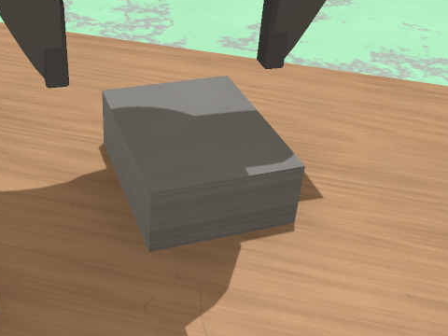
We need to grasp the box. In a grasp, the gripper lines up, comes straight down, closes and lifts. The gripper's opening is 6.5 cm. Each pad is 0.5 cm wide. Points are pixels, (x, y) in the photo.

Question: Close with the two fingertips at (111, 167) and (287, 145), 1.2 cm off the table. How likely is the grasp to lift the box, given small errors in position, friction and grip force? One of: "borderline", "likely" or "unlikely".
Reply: likely
